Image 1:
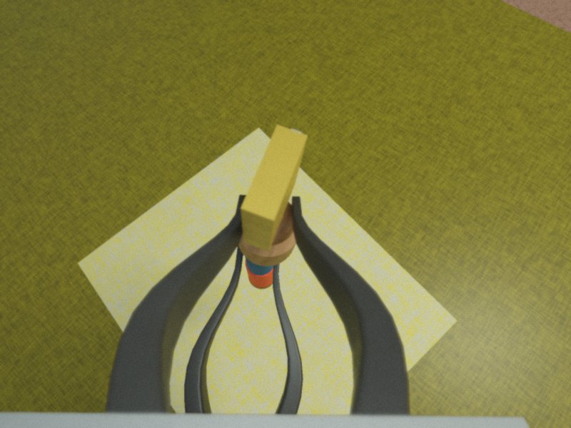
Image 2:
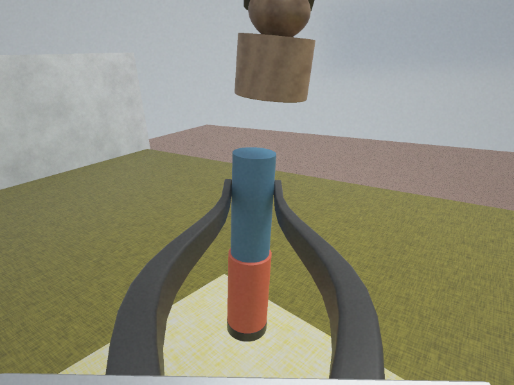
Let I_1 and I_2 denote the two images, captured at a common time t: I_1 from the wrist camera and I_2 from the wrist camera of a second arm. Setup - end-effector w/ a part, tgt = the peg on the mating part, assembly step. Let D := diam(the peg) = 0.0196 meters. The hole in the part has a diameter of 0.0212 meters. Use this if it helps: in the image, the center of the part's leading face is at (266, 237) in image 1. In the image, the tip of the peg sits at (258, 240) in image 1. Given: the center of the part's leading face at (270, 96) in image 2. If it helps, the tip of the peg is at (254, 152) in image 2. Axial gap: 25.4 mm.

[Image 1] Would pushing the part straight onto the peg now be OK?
No. Swing the part's back end 2° left and 2° away from the camera, pivoting on its leading end. Shift the part 4 mm left and 7 mm away from the camera. Then push it straight on.
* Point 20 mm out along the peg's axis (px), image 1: (257, 229)
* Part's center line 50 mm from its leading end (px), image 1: (271, 202)
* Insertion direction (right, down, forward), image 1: [-0.04, 0.35, 0.93]
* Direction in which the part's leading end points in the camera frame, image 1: [-0.08, 0.32, 0.94]
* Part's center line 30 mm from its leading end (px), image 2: (279, 11)
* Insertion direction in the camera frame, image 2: [-0.05, 0.92, 0.38]
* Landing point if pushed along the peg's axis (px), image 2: (267, 156)
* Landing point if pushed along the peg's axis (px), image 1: (267, 251)
